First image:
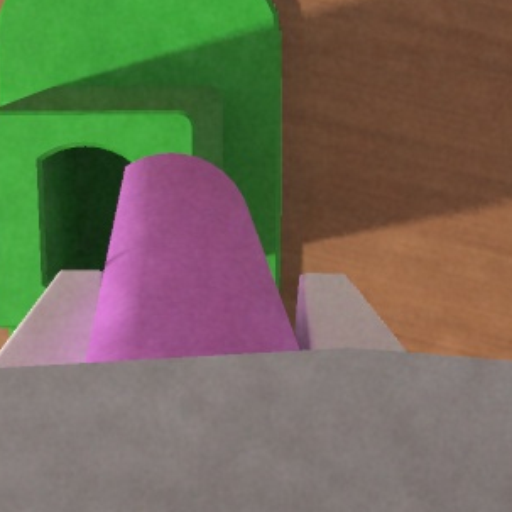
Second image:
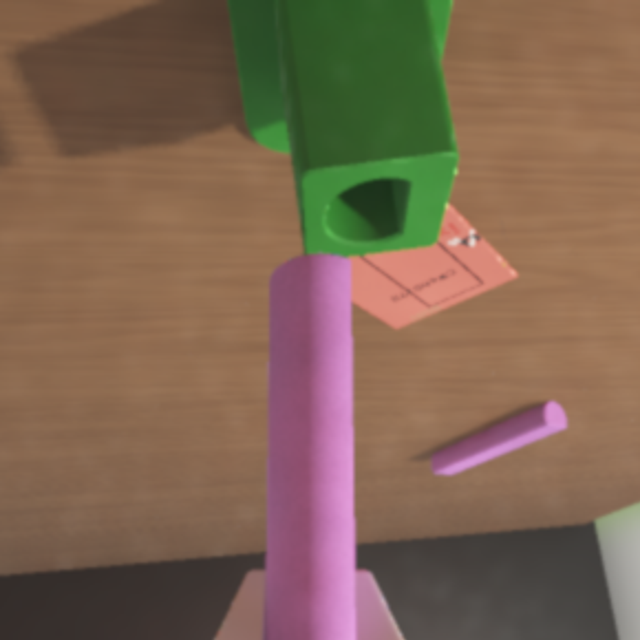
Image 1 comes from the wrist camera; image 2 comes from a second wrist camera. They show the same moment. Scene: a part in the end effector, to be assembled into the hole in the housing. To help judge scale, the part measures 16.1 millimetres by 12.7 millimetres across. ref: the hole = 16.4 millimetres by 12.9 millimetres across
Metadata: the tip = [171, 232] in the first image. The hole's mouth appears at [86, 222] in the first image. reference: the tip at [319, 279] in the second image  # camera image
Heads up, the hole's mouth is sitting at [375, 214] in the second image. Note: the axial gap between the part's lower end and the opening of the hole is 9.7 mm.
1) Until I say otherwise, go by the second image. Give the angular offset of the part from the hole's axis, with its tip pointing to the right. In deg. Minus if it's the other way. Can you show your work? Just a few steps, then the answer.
Tip at [319, 279]
50 mm back along its center line: [320, 588]
If it were straight, that would be at [362, 585]
The difference has a component of 41.4 px to the left
At about 6.74 px/mm, that's 41.4 / 6.74 = 6.1 mm
Its back end leans asin(6.1 / 50) = 7° that way, so its tip points to the right
Answer: 7

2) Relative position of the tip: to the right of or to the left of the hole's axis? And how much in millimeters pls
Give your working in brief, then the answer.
Tip at [319, 279], hole at [375, 214]
Gap along the axis ≈ 9.7 mm
Pushed straight in, it lands at [312, 225]
Its miss has a component of 64.2 px to the left
Scale that way ≈ 6.17 px/mm
Offset = 64.2 / 6.17 = 10.4 mm
Answer: left, 10.4 mm

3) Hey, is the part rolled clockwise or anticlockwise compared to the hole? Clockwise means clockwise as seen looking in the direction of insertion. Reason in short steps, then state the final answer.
Across its tip, its midline runs from [284, 279] to [354, 279]
Matched to the hole, that would run from [284, 279] to [354, 278]
So it's rolled about 2° clockwise
Answer: clockwise
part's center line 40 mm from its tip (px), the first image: [173, 331]
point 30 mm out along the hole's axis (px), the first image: [25, 281]
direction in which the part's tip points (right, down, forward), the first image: [-0.01, -0.26, 0.97]
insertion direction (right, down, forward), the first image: [0.11, -0.25, 0.96]
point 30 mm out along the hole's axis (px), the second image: [402, 386]
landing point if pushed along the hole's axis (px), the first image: [181, 216]

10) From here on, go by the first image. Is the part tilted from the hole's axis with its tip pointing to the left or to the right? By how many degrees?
left, 7 degrees
